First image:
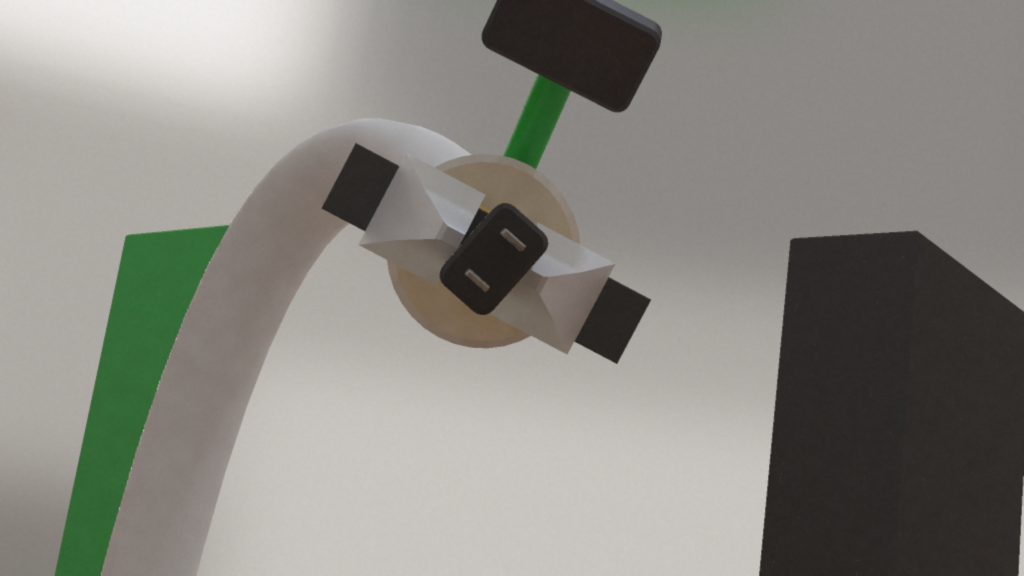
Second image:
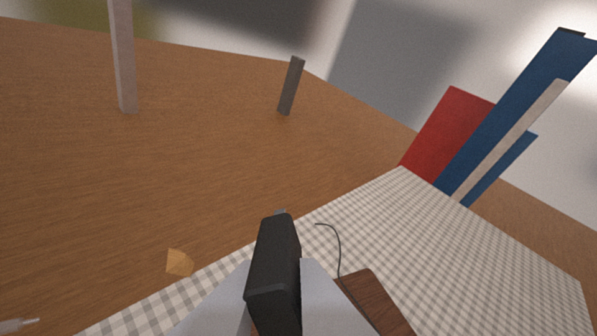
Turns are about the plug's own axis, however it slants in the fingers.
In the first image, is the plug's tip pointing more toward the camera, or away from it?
toward

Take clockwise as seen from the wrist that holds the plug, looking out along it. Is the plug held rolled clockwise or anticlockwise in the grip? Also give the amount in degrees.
anticlockwise, 14°
